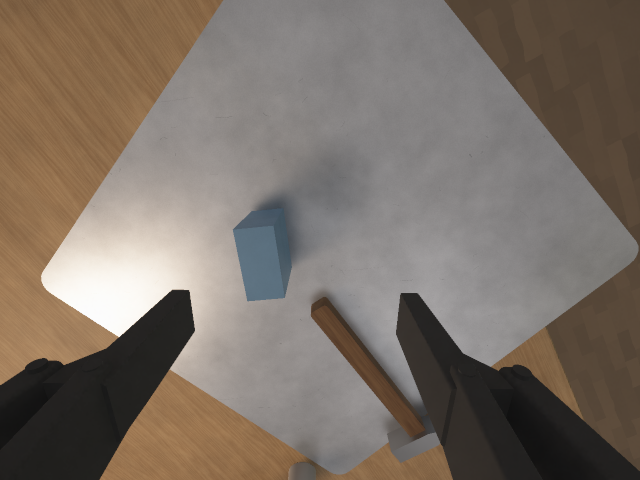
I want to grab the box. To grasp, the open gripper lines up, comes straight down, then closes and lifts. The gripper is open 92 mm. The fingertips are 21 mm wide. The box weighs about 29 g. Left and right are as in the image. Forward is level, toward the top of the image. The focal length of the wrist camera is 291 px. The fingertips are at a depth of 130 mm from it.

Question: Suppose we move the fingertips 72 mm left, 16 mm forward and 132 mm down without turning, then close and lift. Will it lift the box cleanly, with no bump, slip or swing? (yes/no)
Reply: no
